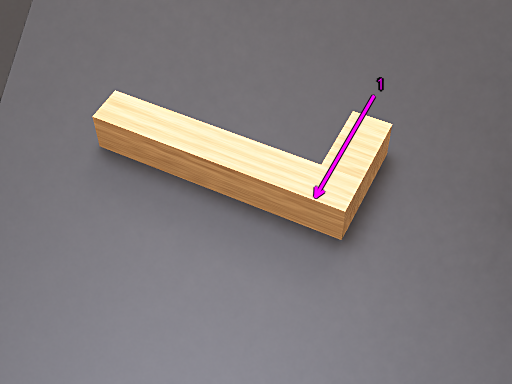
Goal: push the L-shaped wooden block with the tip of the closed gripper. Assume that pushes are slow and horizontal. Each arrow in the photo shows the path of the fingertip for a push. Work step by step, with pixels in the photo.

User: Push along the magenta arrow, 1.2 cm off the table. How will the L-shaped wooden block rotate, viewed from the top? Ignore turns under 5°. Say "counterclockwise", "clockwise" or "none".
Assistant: Center of mass: (253, 161)
Path: (373, 96) to (315, 196)
Looking along the push, its line passes 4.5 cm left of the center of mass.
Pushing on the left turns it clockwise.
Answer: clockwise
